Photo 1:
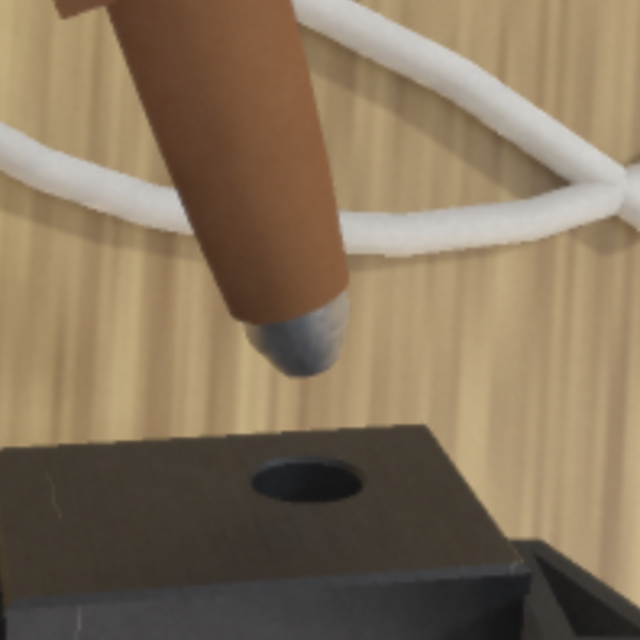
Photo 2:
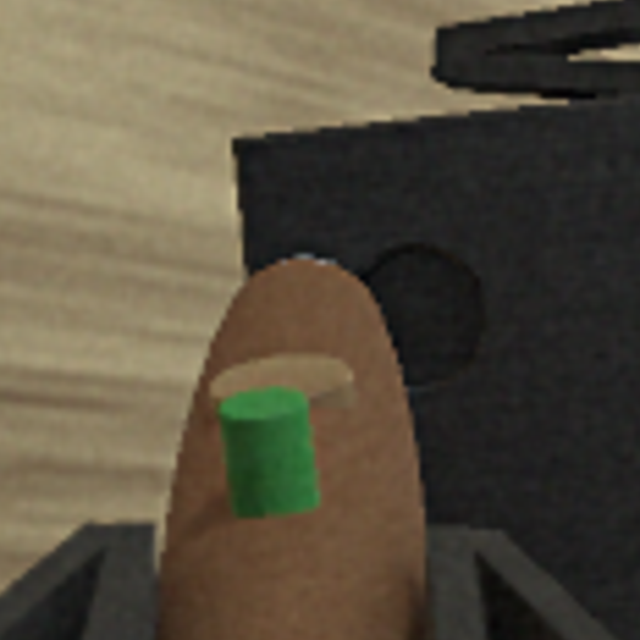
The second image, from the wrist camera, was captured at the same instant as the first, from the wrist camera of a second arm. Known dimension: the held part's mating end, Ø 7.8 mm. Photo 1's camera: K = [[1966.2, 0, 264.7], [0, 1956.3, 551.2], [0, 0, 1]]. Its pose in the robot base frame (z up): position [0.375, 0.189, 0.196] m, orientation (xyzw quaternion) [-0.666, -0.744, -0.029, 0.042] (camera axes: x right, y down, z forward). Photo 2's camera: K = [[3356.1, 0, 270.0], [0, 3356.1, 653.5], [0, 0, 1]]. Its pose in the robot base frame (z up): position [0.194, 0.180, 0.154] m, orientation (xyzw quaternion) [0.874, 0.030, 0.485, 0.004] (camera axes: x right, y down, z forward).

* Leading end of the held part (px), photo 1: (310, 363)
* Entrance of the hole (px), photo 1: (306, 478)
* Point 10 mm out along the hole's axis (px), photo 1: (309, 348)
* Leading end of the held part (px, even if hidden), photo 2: (304, 306)
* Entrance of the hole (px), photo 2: (414, 318)
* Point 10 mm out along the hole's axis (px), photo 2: (403, 319)
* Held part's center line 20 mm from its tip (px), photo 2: (299, 421)
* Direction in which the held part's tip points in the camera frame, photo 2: [0.02, -0.39, 0.92]
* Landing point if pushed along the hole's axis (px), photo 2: (315, 306)
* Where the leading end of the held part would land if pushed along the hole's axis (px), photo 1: (308, 447)

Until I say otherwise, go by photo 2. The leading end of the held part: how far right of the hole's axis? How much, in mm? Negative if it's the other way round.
-5.9

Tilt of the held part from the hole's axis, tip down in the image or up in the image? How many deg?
17 degrees up

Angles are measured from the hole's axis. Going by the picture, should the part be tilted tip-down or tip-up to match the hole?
tip-down

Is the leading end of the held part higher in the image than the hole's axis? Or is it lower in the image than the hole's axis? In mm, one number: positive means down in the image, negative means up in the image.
-0.7

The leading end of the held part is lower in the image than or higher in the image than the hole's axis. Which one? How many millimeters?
0.7 mm higher

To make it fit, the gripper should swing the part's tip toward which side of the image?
Right

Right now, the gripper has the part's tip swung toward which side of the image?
Left
